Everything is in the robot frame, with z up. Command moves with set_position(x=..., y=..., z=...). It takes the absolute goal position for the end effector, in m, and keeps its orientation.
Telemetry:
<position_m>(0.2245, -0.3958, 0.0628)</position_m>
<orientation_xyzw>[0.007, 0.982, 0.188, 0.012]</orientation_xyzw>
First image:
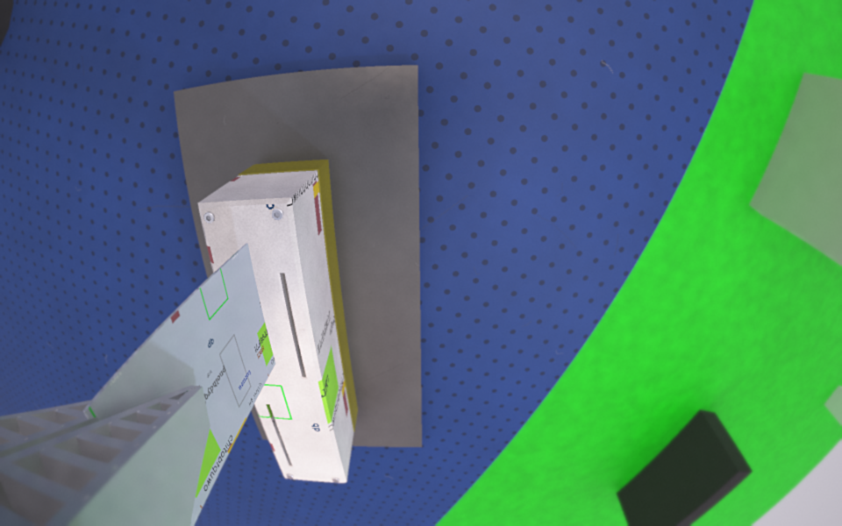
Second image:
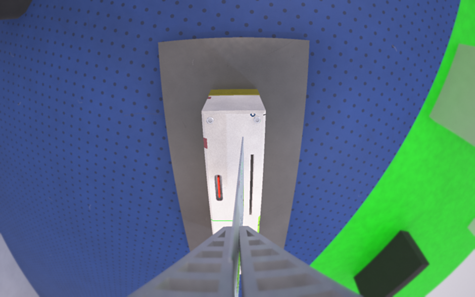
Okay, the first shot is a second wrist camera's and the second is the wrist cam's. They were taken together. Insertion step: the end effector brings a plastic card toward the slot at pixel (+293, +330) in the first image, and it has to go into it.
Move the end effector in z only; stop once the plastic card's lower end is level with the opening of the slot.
set_position(x=0.2245, y=-0.3958, z=0.0505)
